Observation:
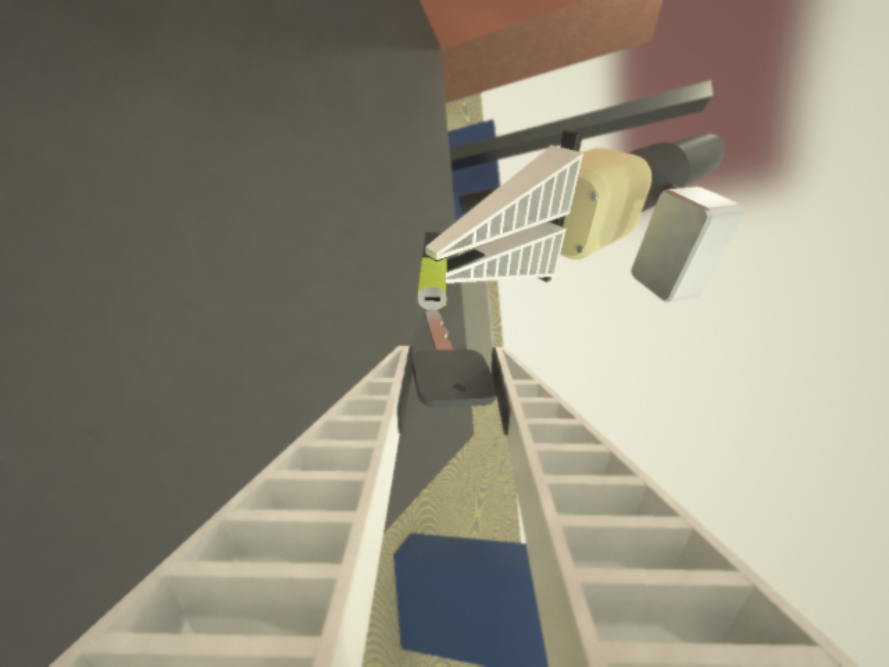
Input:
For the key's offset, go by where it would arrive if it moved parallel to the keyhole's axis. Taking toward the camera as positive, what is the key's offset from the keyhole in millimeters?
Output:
-1.8 mm

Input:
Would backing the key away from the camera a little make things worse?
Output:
Yes

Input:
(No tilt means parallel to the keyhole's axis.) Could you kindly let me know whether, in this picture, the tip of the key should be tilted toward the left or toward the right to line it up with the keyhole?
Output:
The tip should be tilted toward the right.

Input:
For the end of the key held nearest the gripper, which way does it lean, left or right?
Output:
right

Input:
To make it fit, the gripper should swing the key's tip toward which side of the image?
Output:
Right

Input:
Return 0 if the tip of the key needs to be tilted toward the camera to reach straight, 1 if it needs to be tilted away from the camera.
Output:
0
